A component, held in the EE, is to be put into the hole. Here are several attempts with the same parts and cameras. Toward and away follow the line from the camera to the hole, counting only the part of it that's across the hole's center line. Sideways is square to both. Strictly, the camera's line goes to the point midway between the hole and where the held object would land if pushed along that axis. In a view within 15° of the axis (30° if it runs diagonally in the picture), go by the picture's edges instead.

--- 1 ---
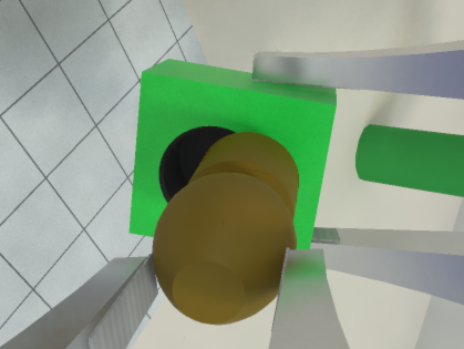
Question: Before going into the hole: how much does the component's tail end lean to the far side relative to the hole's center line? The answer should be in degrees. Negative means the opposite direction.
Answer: 3.9
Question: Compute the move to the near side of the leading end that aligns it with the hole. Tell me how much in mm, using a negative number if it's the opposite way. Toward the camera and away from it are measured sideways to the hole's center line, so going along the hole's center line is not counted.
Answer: -6.4
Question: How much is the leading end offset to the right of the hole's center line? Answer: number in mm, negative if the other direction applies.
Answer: 8.3
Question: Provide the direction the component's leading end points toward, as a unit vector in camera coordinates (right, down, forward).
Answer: [0.05, -0.37, 0.93]

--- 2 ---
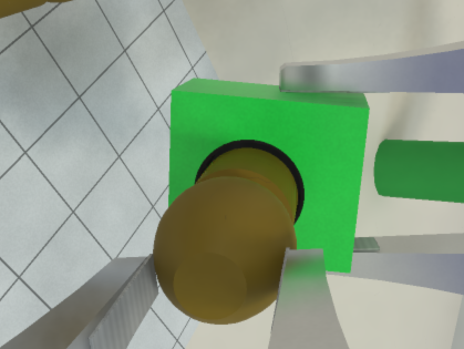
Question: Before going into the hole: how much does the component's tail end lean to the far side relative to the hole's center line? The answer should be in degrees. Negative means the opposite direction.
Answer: -0.1
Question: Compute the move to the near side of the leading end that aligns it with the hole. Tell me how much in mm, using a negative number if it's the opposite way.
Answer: 0.1
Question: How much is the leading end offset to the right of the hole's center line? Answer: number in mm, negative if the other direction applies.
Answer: 0.1
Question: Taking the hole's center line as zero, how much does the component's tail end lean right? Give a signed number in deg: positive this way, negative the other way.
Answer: 0.0
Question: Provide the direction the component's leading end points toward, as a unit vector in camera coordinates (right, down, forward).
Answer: [0.04, -0.27, 0.96]

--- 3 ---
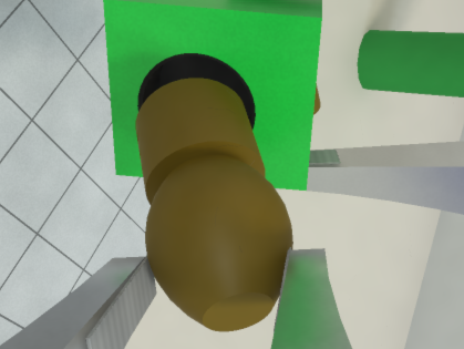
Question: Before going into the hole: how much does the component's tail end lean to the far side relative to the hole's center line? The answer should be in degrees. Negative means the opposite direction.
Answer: 10.0
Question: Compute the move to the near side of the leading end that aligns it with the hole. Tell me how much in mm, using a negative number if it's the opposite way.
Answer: -0.4
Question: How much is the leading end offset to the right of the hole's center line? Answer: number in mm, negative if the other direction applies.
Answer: -0.3
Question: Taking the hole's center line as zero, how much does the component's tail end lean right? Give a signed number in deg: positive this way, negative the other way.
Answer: 26.7
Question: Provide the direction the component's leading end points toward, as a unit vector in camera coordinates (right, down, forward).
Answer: [-0.28, -0.72, 0.63]

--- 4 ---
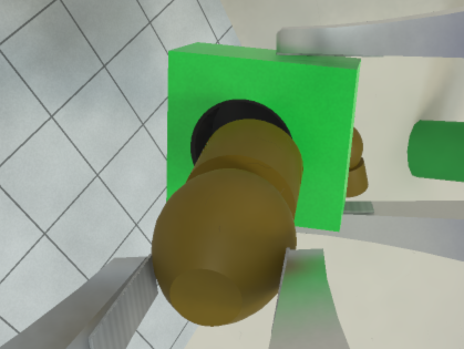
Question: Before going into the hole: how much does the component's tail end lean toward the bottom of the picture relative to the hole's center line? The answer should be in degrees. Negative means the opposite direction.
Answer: 10.6
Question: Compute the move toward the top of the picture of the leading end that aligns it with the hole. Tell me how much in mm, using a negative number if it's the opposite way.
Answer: 0.1
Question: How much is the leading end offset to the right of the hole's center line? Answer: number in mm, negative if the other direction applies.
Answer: 5.4
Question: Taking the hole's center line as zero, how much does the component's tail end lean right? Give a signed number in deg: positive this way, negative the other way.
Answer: 2.5
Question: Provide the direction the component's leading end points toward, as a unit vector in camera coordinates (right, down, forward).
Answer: [0.09, -0.46, 0.88]
